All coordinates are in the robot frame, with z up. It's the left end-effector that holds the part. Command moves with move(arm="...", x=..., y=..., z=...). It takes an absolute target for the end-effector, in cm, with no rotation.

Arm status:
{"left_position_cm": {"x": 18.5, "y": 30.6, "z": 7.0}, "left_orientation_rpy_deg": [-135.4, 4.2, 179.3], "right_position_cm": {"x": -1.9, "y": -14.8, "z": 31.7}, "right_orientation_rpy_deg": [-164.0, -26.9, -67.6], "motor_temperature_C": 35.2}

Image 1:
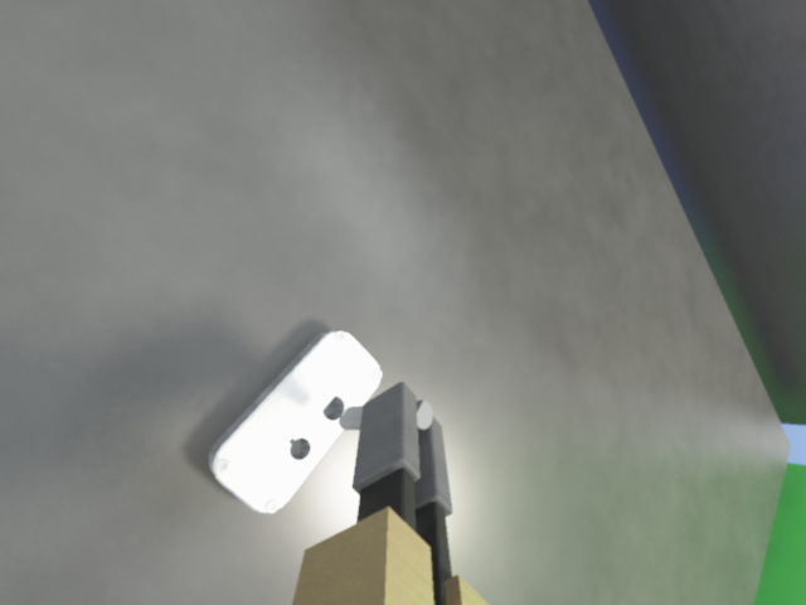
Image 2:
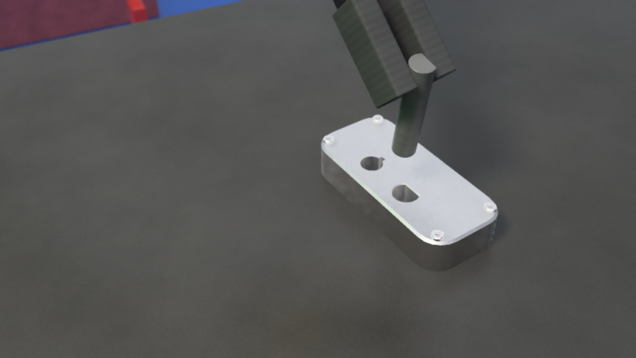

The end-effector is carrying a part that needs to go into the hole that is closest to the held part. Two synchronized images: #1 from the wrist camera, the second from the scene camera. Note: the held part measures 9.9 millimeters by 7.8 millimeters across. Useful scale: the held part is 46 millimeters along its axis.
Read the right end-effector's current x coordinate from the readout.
-1.9 cm
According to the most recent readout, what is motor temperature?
35.2 C
